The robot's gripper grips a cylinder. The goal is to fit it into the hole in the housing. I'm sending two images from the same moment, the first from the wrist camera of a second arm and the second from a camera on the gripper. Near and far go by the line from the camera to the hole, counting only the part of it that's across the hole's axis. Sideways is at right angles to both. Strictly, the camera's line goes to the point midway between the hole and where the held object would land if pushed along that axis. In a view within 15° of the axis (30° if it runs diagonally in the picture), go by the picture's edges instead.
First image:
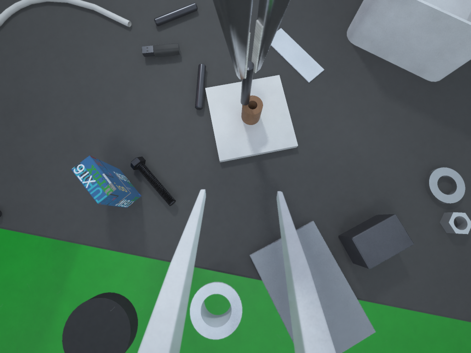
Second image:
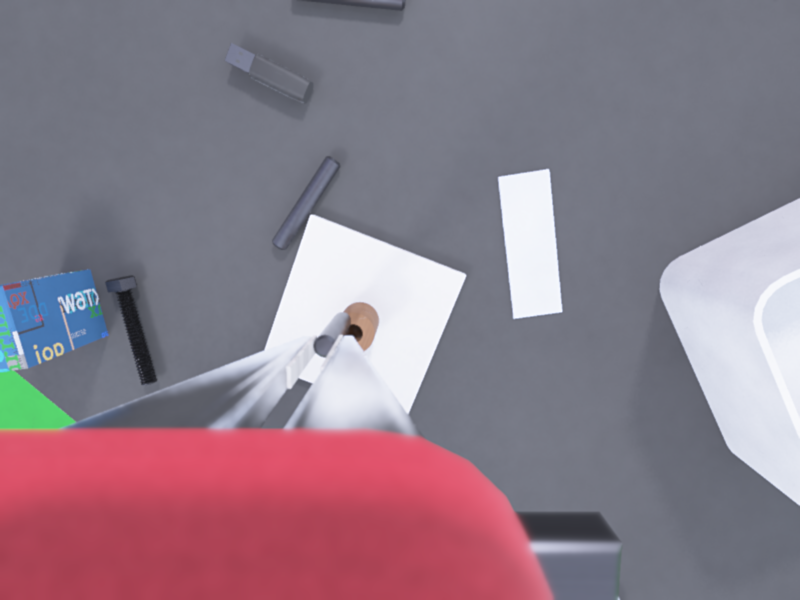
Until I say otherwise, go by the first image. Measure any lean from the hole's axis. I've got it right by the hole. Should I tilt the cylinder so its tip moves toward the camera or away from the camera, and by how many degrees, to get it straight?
Tip away from the camera, 4°
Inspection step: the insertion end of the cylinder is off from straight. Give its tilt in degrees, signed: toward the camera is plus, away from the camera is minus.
4°
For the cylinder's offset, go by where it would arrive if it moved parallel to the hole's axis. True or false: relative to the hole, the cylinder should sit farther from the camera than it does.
False
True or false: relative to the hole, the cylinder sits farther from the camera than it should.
True
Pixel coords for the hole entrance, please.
(252, 104)
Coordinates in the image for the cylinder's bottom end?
(244, 102)
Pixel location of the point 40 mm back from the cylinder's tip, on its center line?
(247, 73)
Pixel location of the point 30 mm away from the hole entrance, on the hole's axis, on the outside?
(255, 87)
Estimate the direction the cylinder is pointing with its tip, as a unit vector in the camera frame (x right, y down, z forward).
[-0.02, 0.26, 0.96]
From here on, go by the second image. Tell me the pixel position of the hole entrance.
(353, 333)
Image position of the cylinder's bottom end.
(342, 320)
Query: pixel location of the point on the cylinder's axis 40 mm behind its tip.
(328, 340)
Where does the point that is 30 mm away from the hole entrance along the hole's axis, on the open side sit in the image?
(342, 354)
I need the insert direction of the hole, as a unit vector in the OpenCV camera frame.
[0.04, -0.19, 0.98]
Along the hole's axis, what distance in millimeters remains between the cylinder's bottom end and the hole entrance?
0 mm
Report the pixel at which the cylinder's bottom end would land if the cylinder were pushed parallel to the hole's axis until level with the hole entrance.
(342, 320)
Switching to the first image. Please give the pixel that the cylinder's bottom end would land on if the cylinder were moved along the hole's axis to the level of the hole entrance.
(244, 102)
